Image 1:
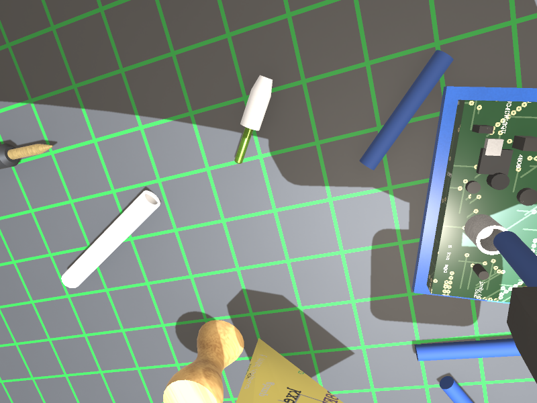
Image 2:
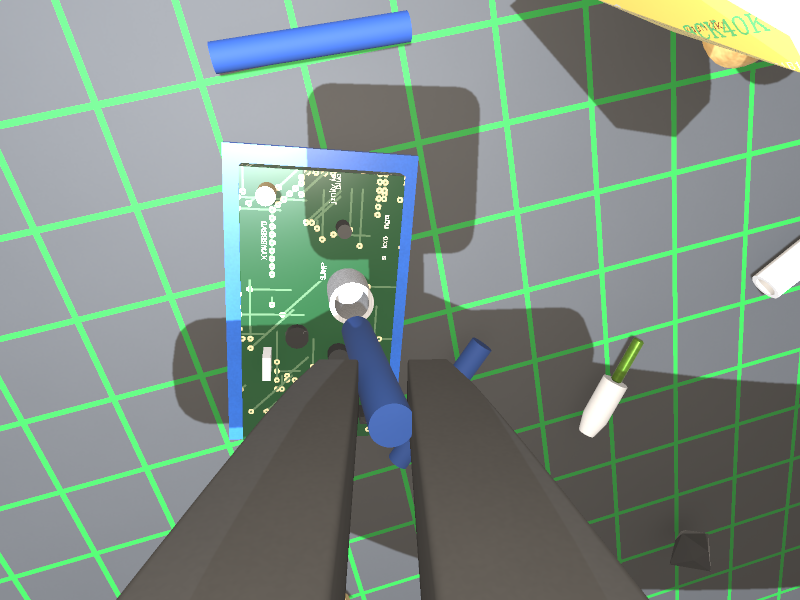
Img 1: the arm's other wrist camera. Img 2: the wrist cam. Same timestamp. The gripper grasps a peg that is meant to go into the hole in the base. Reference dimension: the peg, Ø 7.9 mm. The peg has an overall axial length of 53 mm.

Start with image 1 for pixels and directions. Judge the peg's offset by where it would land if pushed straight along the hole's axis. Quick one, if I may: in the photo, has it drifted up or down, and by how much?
Up, 3.8 mm

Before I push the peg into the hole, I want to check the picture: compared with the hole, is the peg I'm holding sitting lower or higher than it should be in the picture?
higher

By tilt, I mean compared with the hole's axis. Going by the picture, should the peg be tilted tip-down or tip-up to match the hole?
tip-down

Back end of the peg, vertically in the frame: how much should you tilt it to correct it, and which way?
5.8°, up

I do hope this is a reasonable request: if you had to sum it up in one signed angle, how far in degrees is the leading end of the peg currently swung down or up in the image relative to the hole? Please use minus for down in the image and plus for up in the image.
+5.8°
